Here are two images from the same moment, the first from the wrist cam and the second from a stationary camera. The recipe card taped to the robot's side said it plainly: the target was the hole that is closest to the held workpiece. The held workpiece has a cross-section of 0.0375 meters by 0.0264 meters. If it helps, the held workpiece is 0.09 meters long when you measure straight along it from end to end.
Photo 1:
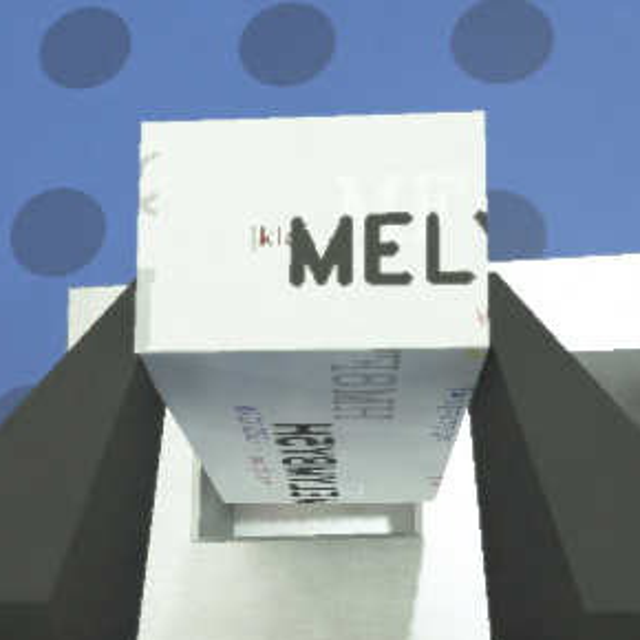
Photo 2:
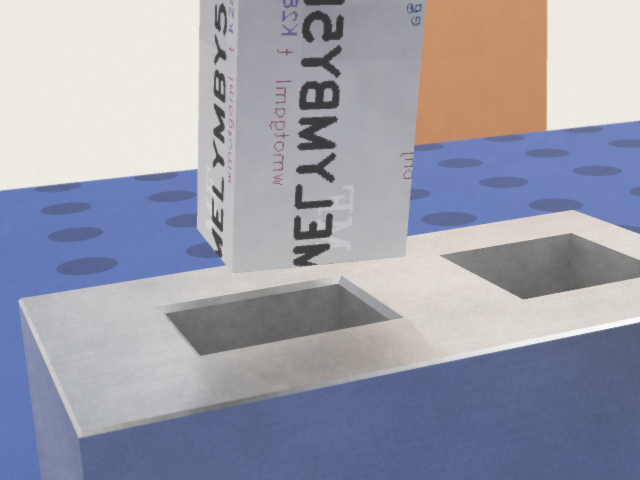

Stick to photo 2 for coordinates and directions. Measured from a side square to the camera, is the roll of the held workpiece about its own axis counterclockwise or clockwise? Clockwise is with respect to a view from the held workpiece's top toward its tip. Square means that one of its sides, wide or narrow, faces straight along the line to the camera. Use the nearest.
counterclockwise
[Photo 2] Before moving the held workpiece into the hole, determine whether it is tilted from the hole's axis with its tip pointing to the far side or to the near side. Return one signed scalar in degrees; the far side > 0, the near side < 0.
+5
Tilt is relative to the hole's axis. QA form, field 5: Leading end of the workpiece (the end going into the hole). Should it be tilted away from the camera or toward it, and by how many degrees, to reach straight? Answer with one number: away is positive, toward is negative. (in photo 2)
-5°
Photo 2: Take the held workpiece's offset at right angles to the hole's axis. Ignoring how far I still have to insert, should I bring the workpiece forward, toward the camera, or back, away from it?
I should bring it forward.
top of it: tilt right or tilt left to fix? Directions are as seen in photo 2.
left
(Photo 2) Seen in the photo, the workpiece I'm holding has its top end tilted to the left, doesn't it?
No
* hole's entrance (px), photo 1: [304, 456]
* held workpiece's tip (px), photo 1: [329, 431]
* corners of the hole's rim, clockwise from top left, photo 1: [200, 388], [411, 378], [415, 529], [197, 535]
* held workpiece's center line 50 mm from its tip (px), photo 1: [320, 345]
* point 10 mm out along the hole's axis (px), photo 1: [299, 439]
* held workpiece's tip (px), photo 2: [299, 243]
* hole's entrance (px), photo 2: [276, 312]
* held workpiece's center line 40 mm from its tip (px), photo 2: [307, 55]
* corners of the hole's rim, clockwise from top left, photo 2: [164, 307], [337, 277], [394, 316], [202, 352]
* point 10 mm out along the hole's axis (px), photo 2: [273, 267]
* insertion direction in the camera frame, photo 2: [0.05, 0.96, 0.27]
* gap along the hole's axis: 0.0146 m
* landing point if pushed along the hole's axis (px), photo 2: [302, 307]
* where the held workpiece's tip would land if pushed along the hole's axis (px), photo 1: [335, 456]
